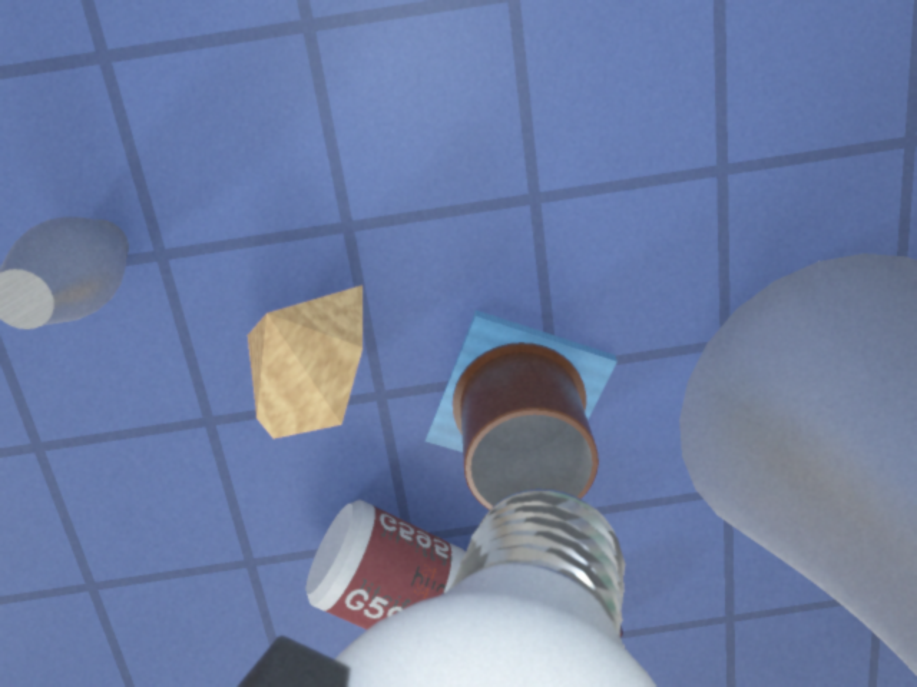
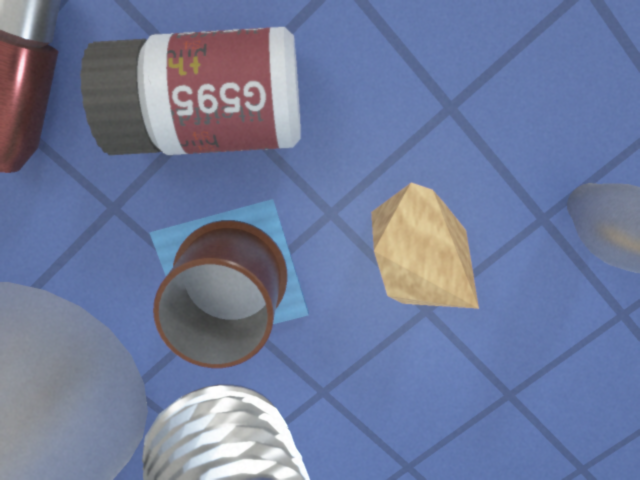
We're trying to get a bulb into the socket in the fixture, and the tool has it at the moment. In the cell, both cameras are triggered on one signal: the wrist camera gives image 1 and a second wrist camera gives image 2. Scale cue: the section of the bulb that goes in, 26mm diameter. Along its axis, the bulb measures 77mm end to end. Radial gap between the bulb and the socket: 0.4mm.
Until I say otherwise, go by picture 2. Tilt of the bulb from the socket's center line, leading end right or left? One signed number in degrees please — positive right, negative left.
-17
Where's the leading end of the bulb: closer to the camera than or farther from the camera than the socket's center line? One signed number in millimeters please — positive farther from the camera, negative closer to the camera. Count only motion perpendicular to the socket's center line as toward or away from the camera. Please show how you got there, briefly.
Picture 2: leading end at (215, 443), socket at (213, 315)
Picture 1: leading end at (547, 555), socket at (531, 467)
Let g be the gap along the axis, d the offset away from picture 2's camera, and s the offset to the right in picture 2
s ≈ 9.2 mm
In picture 2 it looks 20.9 mm out along the axis: 0.45 g + 0.89 d - 0.06 s = 20.9
In picture 1 it looks 15.0 mm out along the axis: 0.58 g - 0.32 d - 0.75 s = 15.0
Solving: g = 39.9 mm, d = 3.9 mm
Answer: +3.9
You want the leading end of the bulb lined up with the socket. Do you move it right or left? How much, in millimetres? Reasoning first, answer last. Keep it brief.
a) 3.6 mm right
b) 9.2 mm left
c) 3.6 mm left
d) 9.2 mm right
Leading end at (215, 443), socket at (213, 315)
Gap along the axis ≈ 39.9 mm
Pushed straight in, it lands at (244, 340)
Its miss has a component of 37.2 px right
Scale that way ≈ 4.03 px/mm
Offset = 37.2 / 4.03 = 9.2 mm
Answer: b
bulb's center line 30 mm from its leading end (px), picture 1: (520, 668)
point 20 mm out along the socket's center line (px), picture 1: (542, 525)
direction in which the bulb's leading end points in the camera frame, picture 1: [0.23, -0.24, 0.94]
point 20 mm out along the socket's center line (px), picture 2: (195, 355)
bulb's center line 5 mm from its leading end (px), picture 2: (219, 461)
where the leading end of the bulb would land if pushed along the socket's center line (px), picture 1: (523, 429)
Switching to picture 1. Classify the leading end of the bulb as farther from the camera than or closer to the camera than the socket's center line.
closer
